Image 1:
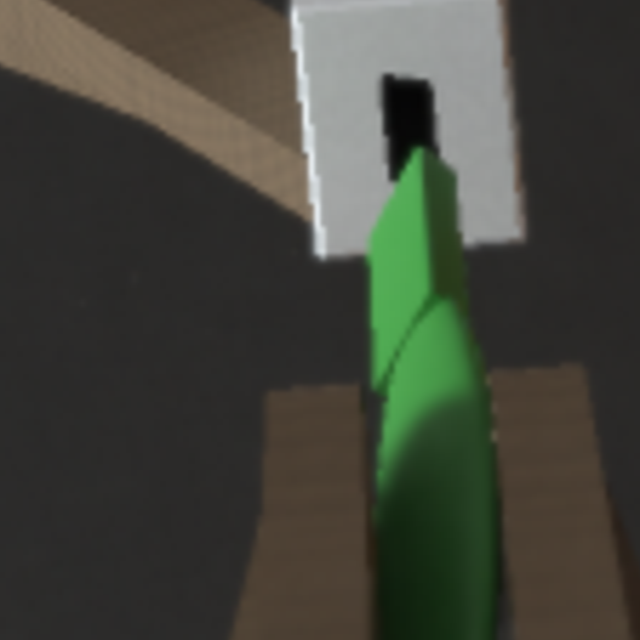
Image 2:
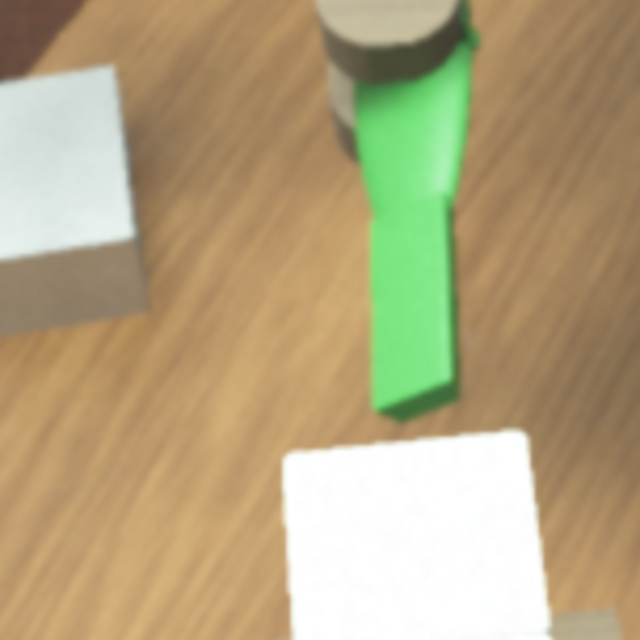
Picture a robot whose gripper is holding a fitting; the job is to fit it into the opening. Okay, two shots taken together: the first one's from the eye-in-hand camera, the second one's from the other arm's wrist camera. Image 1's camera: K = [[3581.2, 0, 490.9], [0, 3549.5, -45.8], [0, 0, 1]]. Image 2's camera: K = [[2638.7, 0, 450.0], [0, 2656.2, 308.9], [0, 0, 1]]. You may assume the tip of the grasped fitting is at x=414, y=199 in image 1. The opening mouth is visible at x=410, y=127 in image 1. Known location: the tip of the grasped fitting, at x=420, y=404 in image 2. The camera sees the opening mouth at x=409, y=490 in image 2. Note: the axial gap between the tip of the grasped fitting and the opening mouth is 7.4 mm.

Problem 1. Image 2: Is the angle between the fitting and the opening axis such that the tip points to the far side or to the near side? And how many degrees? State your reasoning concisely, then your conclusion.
Tip at x=420, y=404
30 mm back along its center line: x=413, y=98
If it were straight, that would be at x=390, y=95
The difference has a component of 4.0 px to the far side
At about 8.1 px/mm, that's 4.0 / 8.1 = 0.5 mm
Its rear end leans asin(0.5 / 30) = 1° that way, so its tip points to the near side
Final answer: near side, 1°
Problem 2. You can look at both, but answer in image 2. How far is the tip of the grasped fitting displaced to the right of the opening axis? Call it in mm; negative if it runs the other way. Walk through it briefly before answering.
Tip at x=420, y=404, opening at x=409, y=490
Gap along the axis ≈ 7.4 mm
Pushed straight in, it lands at x=429, y=488
Its miss has a component of 20.1 px right
Scale that way ≈ 13.78 px/mm
Offset = 20.1 / 13.78 = 1.5 mm
Final answer: 1.5
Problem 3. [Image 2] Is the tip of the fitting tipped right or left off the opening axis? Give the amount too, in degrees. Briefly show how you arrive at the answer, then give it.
Tip at x=420, y=404
30 mm back along its center line: x=413, y=98
If it were straight, that would be at x=390, y=95
The difference has a component of 22.5 px right
At about 12.35 px/mm, that's 22.5 / 12.35 = 1.8 mm
Its rear end leans asin(1.8 / 30) = 3° that way, so its tip points left
Final answer: left, 3°
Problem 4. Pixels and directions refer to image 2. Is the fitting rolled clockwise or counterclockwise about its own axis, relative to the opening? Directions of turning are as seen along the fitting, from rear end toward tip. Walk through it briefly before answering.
Across its tip, its midline runs from x=383, y=419 to x=458, y=388
Matched to the opening, that would run from x=375, y=406 to x=466, y=401
So it's rolled about 31° clockwise
Final answer: clockwise
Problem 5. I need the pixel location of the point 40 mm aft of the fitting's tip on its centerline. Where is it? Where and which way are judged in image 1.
x=441, y=580
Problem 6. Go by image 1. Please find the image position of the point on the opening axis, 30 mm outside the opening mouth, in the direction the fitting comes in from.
x=415, y=350
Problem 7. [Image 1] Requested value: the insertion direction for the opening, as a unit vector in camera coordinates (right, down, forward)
[-0.03, -0.35, 0.94]
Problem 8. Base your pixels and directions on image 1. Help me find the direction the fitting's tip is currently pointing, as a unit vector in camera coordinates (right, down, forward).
[-0.05, -0.40, 0.91]
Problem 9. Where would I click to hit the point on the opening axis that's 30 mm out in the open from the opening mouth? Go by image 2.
x=379, y=168
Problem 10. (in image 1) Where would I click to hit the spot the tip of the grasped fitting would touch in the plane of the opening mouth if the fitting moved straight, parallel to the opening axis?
x=413, y=149
